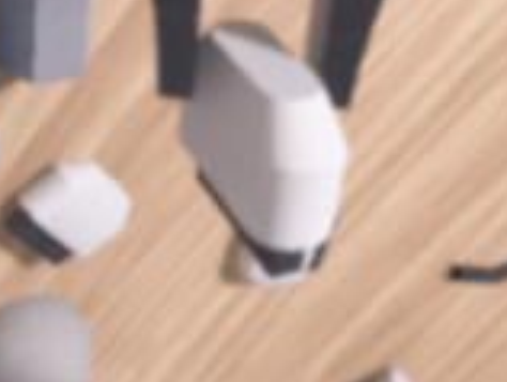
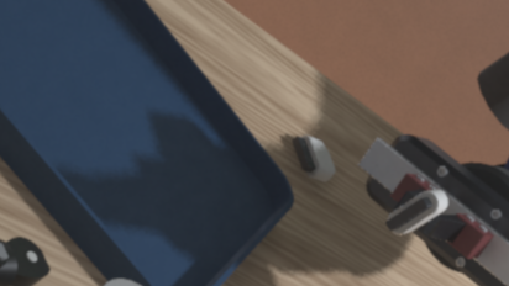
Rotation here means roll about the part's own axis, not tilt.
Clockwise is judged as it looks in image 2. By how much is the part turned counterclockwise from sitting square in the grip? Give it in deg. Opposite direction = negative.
-22
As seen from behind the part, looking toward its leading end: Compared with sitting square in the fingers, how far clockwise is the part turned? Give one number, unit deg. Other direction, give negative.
-22
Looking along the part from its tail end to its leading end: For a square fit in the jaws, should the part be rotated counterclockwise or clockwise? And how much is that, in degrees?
clockwise, 22°
